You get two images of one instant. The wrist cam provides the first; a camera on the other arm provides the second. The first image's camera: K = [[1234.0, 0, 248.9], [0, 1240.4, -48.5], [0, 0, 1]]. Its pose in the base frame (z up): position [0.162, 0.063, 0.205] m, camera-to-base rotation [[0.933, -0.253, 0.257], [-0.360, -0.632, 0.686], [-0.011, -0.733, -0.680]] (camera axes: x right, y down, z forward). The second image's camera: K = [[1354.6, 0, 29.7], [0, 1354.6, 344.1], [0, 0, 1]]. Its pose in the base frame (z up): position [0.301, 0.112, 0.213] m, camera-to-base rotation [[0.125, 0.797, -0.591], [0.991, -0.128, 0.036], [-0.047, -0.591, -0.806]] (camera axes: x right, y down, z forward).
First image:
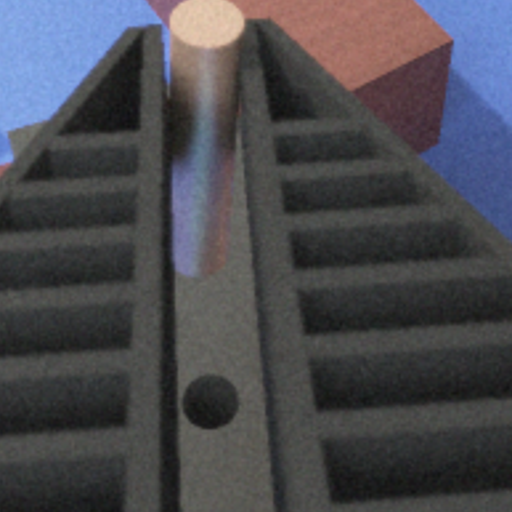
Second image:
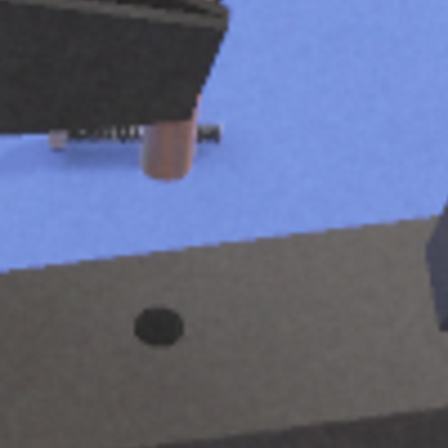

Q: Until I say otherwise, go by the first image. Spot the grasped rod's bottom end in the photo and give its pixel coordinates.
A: x=198, y=251
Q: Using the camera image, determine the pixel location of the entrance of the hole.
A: x=210, y=401
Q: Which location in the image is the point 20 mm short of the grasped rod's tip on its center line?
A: x=202, y=130
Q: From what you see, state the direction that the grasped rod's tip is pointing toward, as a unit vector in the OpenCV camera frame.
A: [-0.05, 0.76, 0.65]
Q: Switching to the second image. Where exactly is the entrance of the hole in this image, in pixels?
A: x=158, y=326
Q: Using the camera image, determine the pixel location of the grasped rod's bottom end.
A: x=165, y=161
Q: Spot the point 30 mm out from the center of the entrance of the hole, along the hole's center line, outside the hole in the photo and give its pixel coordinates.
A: x=165, y=187
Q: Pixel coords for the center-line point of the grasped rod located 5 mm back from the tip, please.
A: x=168, y=135
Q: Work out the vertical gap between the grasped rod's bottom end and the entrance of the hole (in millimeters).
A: 34.4
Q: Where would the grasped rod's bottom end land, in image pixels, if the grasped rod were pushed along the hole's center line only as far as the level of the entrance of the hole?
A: x=157, y=325
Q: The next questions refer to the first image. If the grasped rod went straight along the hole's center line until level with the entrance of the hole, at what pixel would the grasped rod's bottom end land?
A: x=208, y=403
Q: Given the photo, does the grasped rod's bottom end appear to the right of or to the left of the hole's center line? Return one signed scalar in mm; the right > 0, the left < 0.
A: -0.3
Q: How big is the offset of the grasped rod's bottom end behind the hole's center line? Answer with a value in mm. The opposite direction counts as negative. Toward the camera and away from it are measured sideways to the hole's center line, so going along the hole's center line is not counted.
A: -0.2
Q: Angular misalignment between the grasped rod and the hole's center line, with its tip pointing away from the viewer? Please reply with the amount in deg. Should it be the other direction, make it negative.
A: -2
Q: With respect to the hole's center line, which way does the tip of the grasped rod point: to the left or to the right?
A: Left
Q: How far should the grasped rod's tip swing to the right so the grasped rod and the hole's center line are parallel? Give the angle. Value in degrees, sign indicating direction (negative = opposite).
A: +4
